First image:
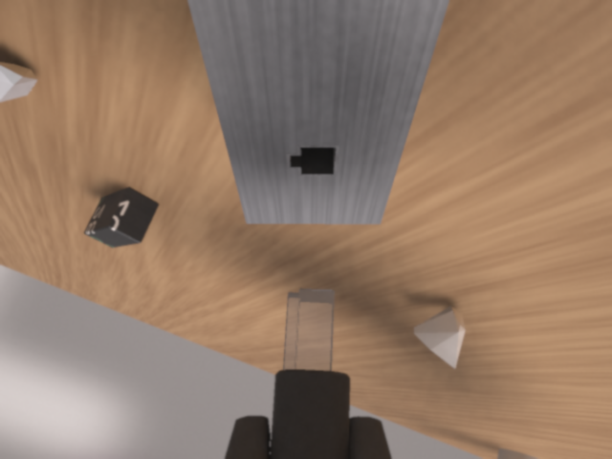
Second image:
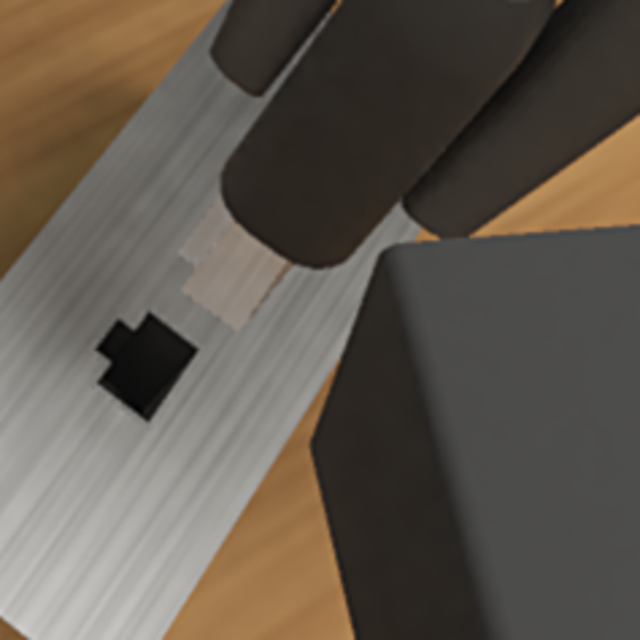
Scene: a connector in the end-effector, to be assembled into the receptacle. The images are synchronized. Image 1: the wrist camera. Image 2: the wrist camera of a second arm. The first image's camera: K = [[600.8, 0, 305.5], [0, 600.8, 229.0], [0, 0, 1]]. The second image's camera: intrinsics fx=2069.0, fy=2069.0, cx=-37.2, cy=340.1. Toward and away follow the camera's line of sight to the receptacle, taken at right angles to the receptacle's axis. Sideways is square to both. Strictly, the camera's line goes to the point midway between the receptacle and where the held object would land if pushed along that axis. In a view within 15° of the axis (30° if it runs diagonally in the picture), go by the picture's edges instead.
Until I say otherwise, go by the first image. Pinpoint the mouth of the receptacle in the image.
[317, 161]
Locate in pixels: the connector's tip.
[316, 296]
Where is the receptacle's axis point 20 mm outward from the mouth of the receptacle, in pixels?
[317, 255]
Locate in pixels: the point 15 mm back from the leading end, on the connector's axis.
[312, 374]
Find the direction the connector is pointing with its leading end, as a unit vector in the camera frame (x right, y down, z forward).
[0.05, -0.94, 0.34]
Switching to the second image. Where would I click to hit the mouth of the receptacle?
[148, 366]
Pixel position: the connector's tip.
[236, 272]
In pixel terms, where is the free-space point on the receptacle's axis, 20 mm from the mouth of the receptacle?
[231, 274]
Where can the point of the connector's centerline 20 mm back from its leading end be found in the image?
[329, 154]
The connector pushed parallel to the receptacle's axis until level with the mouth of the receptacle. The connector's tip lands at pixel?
[124, 397]
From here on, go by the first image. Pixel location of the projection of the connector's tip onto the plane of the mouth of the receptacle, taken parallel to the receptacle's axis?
[316, 172]
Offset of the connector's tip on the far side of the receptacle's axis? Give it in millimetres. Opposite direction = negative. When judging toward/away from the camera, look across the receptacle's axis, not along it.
+5.2
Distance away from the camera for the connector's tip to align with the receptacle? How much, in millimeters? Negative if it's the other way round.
-5.2
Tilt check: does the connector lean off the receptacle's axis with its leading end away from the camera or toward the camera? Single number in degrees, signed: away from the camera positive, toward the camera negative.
-0.9
